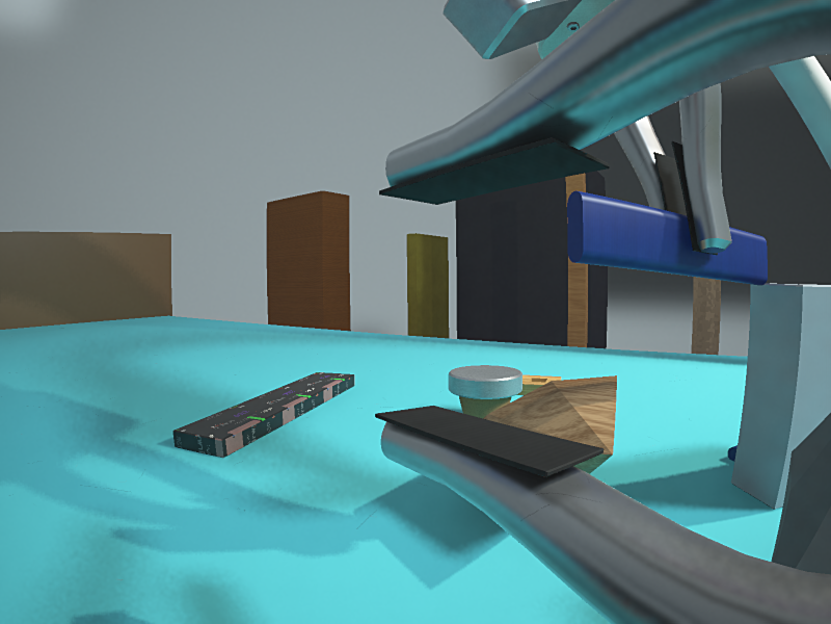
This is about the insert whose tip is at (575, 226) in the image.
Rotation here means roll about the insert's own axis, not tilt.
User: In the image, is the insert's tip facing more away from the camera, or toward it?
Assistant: Toward
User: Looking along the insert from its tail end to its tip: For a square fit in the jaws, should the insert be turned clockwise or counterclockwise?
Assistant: Clockwise
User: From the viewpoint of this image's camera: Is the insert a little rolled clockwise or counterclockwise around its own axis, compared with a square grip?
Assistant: Clockwise
